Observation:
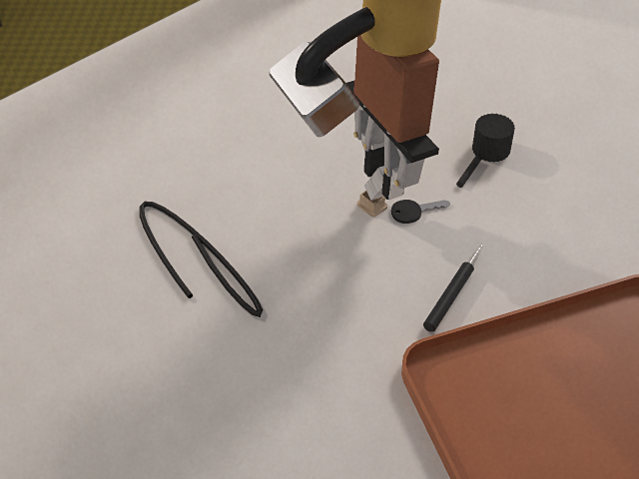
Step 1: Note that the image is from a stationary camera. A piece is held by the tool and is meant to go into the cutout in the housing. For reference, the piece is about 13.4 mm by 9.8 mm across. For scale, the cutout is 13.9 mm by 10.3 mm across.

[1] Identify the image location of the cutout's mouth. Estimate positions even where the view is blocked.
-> [372, 195]
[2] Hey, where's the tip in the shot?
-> [372, 191]
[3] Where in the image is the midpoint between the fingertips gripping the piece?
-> [383, 182]
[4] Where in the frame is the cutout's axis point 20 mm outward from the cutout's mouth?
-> [373, 177]
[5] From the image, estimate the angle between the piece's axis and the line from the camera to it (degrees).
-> 32°
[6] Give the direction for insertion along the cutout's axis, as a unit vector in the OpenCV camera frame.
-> [0.03, 0.67, 0.74]
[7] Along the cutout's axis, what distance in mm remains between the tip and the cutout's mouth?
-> 4.3 mm
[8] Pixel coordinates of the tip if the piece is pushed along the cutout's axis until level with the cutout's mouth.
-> [372, 195]
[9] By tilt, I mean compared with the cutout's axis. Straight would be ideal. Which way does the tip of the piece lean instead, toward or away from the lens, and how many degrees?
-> Away from the lens, 19°
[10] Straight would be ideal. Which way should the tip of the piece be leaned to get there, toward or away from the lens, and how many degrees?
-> Toward the lens, 19°
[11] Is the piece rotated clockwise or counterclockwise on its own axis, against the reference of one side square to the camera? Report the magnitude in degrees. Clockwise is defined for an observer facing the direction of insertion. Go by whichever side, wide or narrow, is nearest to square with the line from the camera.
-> clockwise, 29°
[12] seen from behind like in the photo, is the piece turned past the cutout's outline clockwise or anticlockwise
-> clockwise
